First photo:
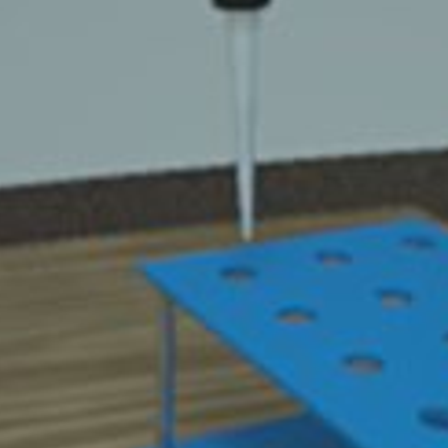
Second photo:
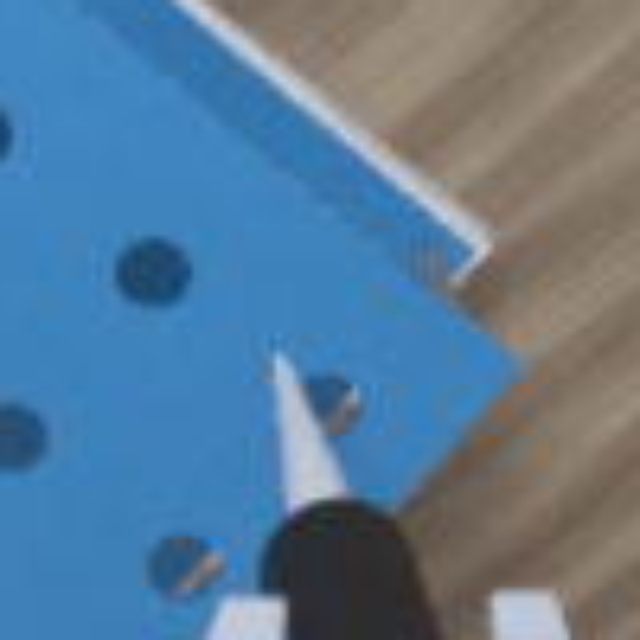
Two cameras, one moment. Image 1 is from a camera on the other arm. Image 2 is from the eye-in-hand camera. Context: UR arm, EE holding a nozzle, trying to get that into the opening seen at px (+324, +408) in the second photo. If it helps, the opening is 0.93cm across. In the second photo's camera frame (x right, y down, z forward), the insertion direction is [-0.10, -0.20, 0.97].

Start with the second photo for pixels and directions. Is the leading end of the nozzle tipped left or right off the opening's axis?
Left
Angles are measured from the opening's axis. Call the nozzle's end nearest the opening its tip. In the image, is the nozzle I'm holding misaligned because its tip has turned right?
No
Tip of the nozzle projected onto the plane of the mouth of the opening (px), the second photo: (279,322)
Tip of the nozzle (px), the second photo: (281,360)
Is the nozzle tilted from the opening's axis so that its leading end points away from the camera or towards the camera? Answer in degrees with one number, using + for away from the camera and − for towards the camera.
0
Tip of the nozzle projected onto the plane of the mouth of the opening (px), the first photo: (244,294)
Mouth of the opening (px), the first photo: (239,273)
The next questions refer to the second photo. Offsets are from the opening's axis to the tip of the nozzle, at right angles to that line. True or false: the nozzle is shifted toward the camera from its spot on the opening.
True
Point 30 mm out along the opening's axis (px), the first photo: (244,158)
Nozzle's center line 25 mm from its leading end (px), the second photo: (302,440)
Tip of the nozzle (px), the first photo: (247,237)
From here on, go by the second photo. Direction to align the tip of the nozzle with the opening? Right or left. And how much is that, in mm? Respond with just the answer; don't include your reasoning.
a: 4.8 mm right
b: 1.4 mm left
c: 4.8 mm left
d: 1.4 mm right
a
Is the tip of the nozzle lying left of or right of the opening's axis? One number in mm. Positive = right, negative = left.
-4.8
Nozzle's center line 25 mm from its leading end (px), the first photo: (244,134)
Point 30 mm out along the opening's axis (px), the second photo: (334,505)
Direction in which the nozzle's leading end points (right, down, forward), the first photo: [0.00, 0.90, 0.43]
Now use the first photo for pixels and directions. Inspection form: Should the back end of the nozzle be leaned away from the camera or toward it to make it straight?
The back end should be leaned 2° toward the camera.
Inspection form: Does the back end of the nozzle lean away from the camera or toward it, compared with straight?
The back end leans 2° away from the camera.
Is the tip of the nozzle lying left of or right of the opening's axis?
Right
